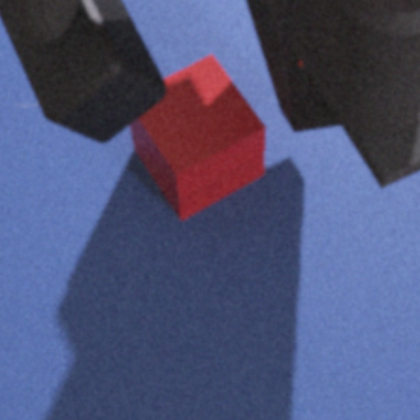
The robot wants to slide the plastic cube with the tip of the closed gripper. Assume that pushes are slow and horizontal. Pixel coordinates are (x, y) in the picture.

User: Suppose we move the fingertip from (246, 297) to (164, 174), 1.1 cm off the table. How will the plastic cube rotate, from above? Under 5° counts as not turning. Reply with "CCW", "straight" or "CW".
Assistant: CW
